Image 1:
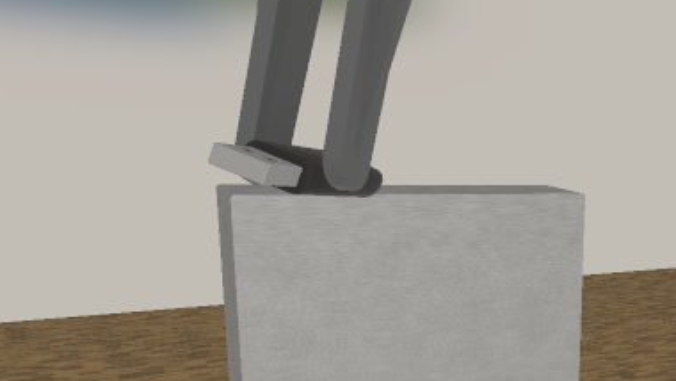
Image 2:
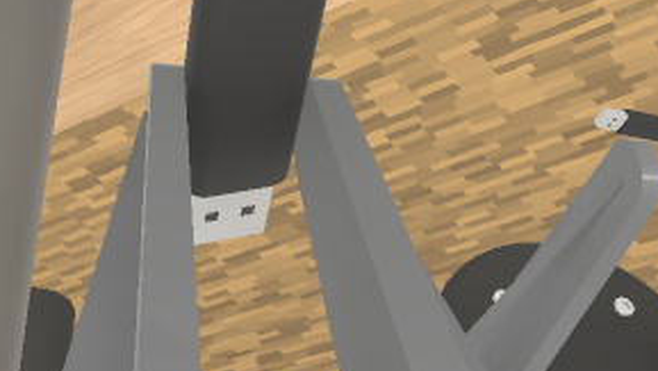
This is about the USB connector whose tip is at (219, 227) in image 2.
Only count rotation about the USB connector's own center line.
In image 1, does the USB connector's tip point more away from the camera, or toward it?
toward

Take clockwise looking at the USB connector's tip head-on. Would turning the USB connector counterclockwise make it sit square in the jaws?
yes

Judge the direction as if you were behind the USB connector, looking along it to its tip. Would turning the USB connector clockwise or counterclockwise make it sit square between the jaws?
clockwise

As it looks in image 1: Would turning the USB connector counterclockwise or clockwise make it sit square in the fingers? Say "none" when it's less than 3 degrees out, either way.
counterclockwise

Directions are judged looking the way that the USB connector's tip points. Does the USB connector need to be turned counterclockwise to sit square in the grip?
no
